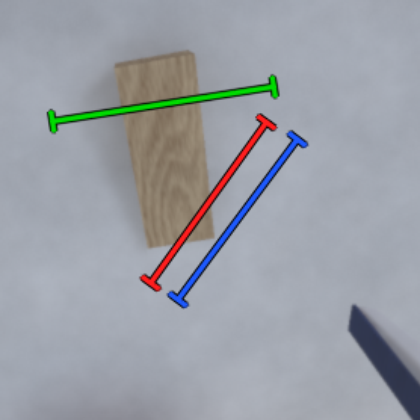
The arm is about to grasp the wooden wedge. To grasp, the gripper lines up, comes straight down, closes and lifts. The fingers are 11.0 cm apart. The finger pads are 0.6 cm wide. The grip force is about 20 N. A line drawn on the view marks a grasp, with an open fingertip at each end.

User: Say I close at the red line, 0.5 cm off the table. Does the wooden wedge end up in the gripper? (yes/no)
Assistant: no
